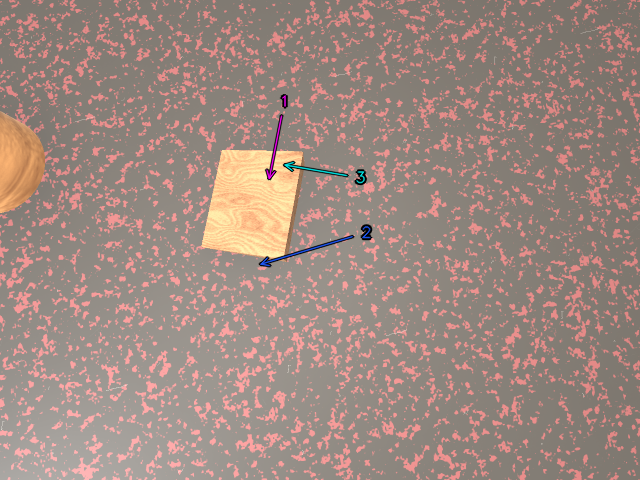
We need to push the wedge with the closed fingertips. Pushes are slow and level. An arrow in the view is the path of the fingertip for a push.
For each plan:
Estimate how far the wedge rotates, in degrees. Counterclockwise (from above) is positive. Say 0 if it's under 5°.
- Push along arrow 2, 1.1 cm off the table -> -28
